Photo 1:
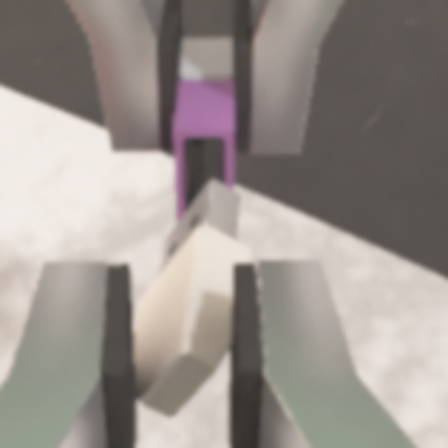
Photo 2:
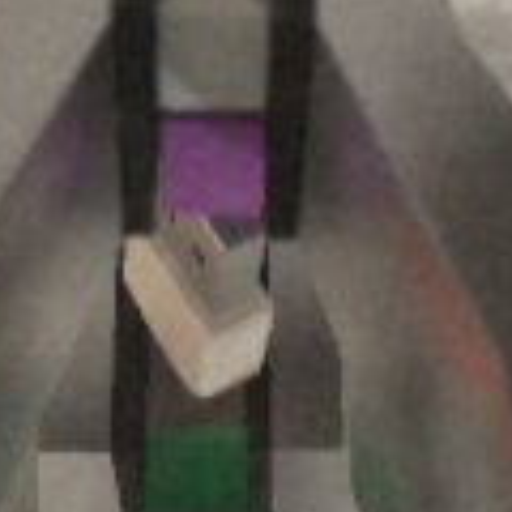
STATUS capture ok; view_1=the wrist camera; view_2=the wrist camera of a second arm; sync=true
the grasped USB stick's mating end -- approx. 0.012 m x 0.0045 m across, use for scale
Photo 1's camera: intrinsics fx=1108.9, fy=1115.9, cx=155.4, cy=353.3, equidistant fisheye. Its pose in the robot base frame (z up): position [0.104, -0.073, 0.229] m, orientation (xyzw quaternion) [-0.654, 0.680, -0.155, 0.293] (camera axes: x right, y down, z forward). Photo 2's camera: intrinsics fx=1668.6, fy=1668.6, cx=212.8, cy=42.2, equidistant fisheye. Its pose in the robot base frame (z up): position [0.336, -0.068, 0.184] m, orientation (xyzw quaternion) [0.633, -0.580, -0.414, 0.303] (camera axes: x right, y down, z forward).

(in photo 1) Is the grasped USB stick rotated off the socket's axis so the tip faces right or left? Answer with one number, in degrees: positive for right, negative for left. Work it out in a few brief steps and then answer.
Tip at (202, 216)
30 mm back along its center line: (177, 383)
If it were straight, that would be at (196, 384)
The difference has a component of 18.8 px left
At about 9.11 px/mm, that's 18.8 / 9.11 = 2.1 mm
Its tail end leans asin(2.1 / 30) = 4° that way, so its tip points right
Final answer: 4
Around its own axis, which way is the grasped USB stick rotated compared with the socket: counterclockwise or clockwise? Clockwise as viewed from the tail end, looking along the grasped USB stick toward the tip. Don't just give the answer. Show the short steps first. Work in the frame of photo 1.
Across its tip, its midline runs from (188, 208) to (217, 224)
Matched to the socket, that would run from (185, 215) to (220, 217)
So it's rolled about 31° clockwise
Final answer: Clockwise
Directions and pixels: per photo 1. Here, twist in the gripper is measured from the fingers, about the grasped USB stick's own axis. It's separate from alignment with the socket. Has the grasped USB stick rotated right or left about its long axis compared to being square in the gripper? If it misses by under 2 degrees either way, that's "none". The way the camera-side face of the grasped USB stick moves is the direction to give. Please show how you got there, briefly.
Across its tip, its midline runs from (188, 208) to (217, 224)
Square in the fingers, that would run from (185, 215) to (220, 217)
So it's rolled about 31° right
Final answer: Right
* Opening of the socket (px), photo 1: (204, 178)
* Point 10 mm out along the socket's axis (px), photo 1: (202, 223)
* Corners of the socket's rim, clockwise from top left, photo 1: (185, 139), (222, 139), (222, 215), (186, 214)
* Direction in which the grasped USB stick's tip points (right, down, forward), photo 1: [0.12, -0.70, 0.70]
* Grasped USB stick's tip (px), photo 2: (211, 189)
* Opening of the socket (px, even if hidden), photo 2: (211, 134)
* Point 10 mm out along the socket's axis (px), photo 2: (210, 198)
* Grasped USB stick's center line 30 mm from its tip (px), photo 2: (187, 345)
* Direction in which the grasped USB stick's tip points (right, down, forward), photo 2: [0.08, -0.60, -0.79]
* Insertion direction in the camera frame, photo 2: [0.01, -0.61, -0.79]
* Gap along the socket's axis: 8.5 mm
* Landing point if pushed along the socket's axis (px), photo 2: (212, 134)
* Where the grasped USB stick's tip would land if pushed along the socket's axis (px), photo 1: (204, 178)
